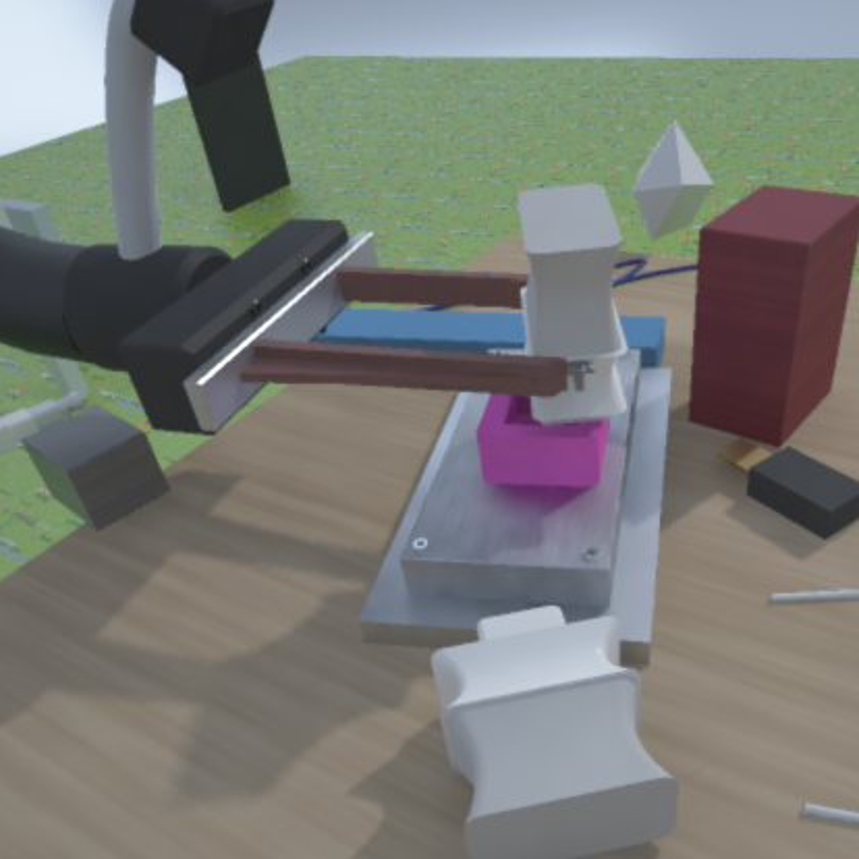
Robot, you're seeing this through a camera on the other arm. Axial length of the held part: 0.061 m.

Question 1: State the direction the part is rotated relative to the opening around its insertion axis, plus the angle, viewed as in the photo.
counterclockwise, 13°

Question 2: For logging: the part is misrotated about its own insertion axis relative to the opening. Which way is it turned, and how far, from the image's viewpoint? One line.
counterclockwise 13 degrees

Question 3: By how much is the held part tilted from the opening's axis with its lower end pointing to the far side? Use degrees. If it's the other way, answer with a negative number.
1

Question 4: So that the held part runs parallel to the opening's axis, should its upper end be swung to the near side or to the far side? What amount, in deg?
1 degree to the far side

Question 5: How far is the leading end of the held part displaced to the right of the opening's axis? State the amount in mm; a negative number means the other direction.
9.5

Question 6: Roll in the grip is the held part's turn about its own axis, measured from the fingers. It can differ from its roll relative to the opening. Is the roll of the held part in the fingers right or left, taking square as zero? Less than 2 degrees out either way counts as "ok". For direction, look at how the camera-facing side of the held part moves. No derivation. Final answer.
Right

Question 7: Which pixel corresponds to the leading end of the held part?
[573, 403]

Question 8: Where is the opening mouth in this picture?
[544, 404]

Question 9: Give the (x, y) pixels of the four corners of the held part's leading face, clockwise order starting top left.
[537, 389], [603, 382], [612, 419], [541, 425]

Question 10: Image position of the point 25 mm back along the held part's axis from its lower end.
[571, 333]

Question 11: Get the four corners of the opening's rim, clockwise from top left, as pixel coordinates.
[515, 385], [584, 386], [576, 424], [502, 422]

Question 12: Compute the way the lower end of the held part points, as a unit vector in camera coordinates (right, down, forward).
[0.10, 0.74, 0.67]

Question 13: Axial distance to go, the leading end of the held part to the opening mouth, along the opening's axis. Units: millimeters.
0.5 mm

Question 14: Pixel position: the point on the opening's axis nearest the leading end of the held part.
[544, 402]

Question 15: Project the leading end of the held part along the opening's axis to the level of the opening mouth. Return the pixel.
[573, 405]
